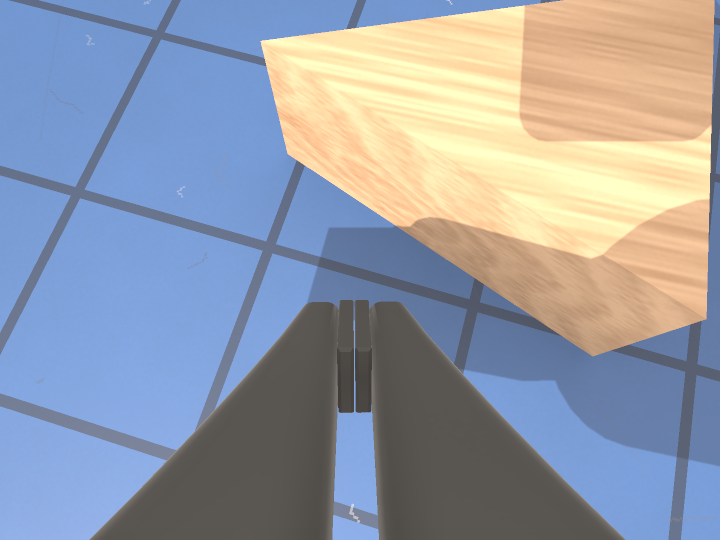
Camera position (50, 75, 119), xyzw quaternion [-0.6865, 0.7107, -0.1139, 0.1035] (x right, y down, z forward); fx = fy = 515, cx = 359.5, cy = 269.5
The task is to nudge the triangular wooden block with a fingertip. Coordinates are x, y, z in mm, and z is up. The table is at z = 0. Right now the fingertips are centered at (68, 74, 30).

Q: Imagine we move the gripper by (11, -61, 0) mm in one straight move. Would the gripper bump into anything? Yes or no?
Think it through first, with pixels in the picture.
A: Path of the gripper's tip: (354, 328) to (681, 258)
Height above the table: 30 mm to 30 mm
After 34 mm, a finger hits the triangular wooden block at (589, 265).
Answer: Yes
